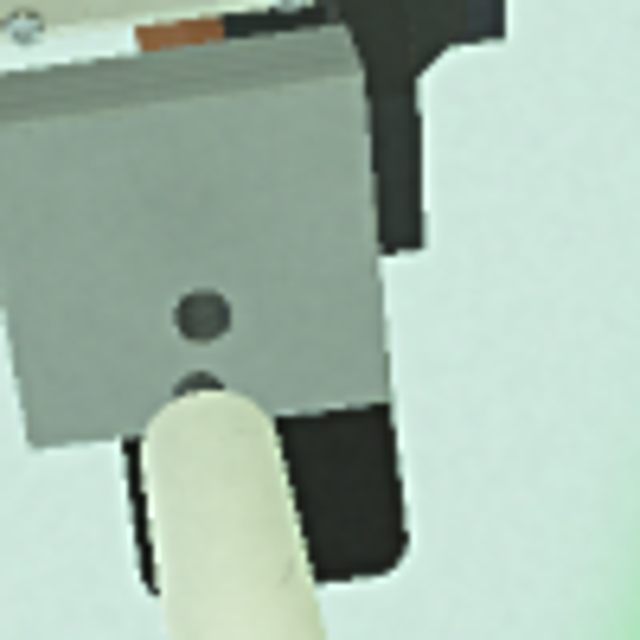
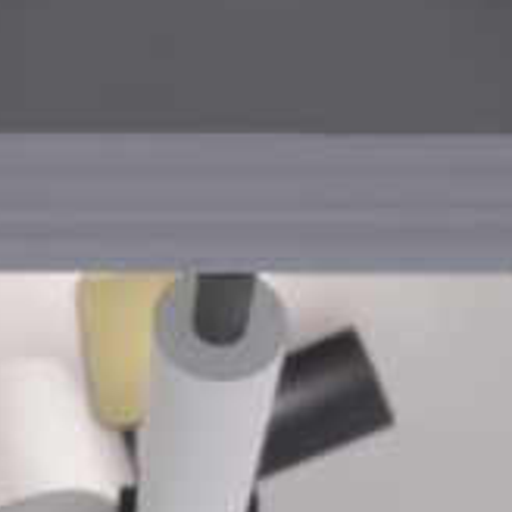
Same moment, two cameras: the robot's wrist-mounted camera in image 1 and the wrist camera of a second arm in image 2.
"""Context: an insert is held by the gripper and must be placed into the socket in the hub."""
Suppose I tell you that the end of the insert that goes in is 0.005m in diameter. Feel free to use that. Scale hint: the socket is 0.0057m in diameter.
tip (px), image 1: (198, 395)
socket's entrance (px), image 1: (203, 317)
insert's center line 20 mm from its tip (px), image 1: (220, 506)
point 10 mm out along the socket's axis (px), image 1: (209, 361)
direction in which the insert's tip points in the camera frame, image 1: [-0.10, -0.54, 0.83]
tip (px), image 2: (230, 255)
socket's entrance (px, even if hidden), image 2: (224, 128)
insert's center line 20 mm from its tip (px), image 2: (211, 374)
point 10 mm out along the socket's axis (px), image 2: (217, 208)
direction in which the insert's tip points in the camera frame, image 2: [0.03, -0.44, -0.90]
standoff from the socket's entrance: 1.74 cm
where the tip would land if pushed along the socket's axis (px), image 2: (243, 123)
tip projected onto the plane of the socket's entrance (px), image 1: (189, 315)
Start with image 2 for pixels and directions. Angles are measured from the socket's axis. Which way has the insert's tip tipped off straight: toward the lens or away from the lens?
Away from the lens, by 2°.
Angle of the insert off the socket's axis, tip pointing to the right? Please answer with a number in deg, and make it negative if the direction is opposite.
2
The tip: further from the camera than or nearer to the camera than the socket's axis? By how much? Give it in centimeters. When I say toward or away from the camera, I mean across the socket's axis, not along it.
0.06 cm further
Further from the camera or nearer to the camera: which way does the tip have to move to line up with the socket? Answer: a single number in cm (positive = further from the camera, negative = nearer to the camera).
-0.06
